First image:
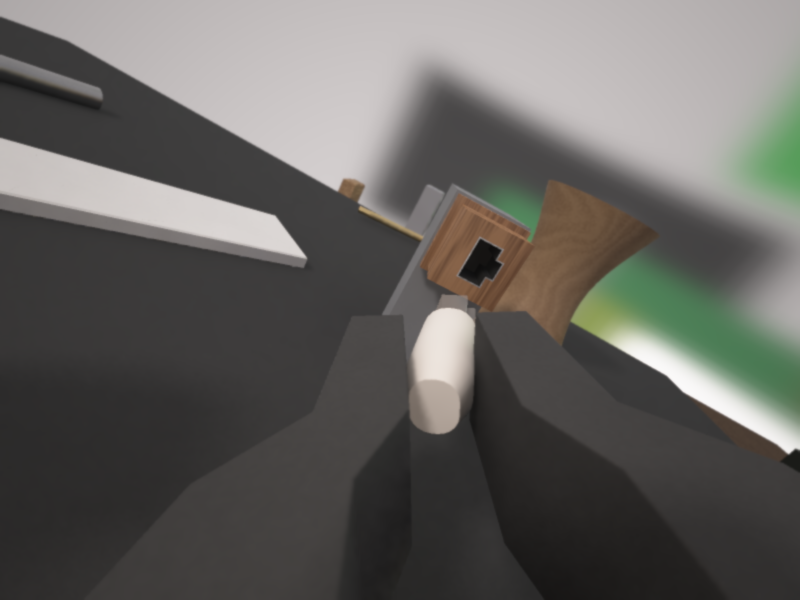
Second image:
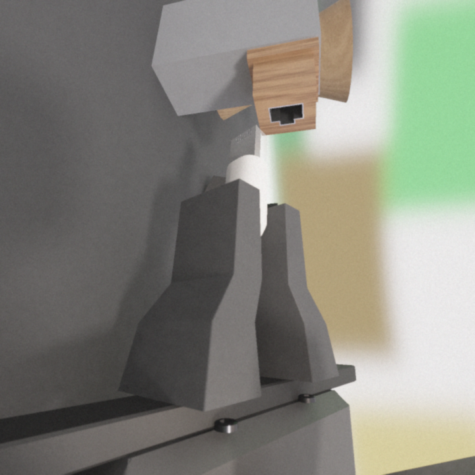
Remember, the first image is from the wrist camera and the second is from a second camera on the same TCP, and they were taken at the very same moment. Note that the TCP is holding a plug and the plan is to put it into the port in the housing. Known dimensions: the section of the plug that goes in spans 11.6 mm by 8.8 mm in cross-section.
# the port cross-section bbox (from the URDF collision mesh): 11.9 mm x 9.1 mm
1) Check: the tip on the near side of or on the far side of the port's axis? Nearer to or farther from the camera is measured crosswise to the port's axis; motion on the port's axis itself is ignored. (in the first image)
Far side

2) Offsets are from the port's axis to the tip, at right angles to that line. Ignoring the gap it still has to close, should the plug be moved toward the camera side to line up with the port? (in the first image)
Yes

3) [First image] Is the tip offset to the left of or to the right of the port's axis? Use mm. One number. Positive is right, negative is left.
-10

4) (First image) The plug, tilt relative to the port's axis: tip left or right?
Right

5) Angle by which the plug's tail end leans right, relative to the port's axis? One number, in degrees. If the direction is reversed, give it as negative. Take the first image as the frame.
-6

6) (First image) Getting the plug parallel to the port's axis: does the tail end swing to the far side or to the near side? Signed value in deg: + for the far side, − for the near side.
5

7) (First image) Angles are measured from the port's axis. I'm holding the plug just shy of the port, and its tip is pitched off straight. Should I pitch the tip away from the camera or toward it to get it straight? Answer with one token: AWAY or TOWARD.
TOWARD

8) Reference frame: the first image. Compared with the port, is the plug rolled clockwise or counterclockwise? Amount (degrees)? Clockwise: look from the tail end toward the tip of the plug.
Counterclockwise, 28°

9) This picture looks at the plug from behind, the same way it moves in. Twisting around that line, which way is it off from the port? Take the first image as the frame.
Counterclockwise.
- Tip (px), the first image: (454, 315)
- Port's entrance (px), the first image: (479, 262)
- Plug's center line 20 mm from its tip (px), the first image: (447, 345)
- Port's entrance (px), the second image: (286, 113)
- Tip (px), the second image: (249, 137)
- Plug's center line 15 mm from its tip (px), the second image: (247, 168)
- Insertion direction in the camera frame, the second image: [0.03, -0.92, 0.39]
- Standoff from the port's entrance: 10 mm
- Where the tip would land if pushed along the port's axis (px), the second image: (249, 117)
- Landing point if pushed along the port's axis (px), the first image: (452, 302)

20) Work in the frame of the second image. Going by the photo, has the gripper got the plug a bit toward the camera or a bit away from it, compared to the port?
A bit away from the camera, 1 mm.

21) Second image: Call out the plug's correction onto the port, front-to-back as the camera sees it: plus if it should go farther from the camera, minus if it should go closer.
-1 mm
